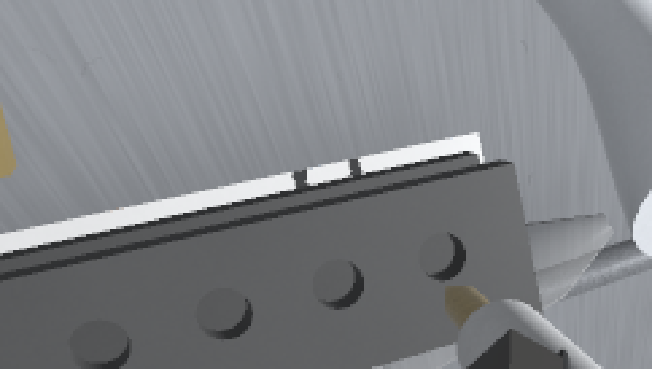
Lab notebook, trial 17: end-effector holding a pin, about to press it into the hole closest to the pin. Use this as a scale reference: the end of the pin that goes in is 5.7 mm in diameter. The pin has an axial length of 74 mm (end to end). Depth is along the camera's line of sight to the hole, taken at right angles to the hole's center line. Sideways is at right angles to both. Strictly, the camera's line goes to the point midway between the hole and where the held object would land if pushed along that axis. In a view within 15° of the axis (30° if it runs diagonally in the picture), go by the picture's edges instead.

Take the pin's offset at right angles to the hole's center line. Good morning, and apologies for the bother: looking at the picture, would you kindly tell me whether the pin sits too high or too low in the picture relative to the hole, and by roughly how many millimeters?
Too low, by 3.8 mm

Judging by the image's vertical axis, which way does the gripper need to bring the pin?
Up

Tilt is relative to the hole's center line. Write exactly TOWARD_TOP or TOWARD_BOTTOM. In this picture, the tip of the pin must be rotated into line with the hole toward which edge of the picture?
TOWARD_BOTTOM

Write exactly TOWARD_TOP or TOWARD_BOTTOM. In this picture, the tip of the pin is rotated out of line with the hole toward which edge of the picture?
TOWARD_TOP

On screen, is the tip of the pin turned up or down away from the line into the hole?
up

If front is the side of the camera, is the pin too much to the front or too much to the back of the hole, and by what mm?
Too much to the front, 1.2 mm.

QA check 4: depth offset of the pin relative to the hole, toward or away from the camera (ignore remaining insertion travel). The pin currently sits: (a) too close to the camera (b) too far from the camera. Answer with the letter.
a
